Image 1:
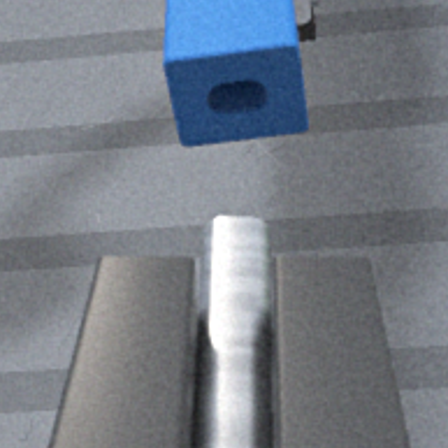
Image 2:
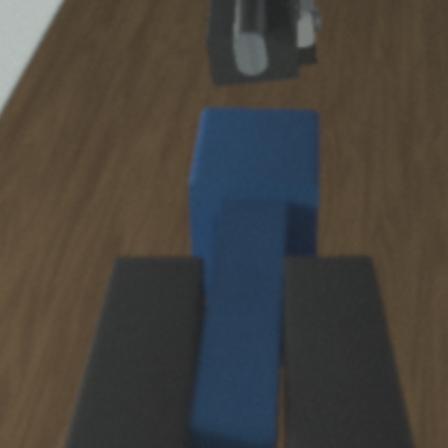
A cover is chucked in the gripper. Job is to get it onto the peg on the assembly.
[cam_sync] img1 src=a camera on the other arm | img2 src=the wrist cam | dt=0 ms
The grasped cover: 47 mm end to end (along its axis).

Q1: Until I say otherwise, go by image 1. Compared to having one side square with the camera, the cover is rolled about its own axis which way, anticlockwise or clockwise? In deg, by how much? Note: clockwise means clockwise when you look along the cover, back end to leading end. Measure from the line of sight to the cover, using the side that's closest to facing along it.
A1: Clockwise, 6.2 deg

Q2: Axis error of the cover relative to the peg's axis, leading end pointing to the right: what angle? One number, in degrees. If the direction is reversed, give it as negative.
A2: 2.2

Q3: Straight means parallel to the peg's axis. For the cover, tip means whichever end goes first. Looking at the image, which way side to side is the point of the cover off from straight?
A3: Right

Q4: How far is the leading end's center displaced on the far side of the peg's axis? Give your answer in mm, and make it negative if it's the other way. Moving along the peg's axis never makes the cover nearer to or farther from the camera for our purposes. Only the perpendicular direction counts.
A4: 1.8

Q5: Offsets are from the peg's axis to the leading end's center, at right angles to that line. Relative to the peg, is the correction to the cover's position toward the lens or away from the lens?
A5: Toward the lens

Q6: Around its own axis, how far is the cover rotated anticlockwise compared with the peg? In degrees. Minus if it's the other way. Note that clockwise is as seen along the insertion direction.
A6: -7.5

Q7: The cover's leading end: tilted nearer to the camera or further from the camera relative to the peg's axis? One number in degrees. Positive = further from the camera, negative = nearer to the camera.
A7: 1.8

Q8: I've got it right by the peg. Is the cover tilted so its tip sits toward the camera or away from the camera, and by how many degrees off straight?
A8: Tip away from the camera, 1.8°

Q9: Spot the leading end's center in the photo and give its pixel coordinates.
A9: (237, 98)

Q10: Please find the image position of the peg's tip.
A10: (236, 233)

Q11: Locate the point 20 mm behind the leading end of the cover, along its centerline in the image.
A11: (234, 11)

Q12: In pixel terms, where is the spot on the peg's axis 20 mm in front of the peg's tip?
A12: (239, 121)

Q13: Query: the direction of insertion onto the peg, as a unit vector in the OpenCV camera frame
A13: [0.00, 0.59, -0.81]

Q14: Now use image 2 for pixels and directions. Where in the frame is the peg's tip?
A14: (250, 54)

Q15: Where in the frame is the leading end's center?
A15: (260, 164)

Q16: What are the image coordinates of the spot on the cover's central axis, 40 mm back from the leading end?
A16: (239, 414)

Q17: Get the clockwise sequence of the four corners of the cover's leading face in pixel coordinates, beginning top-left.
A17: (201, 105), (319, 108), (316, 220), (205, 217)

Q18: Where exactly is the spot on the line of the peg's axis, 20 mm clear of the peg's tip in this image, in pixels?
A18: (247, 133)

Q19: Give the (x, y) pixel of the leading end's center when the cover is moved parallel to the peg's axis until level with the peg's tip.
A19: (262, 51)

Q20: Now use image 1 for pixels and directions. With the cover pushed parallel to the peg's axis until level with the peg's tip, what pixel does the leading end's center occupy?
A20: (234, 246)

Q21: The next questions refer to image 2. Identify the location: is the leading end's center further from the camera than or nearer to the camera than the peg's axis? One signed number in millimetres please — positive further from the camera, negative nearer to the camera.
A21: -0.6
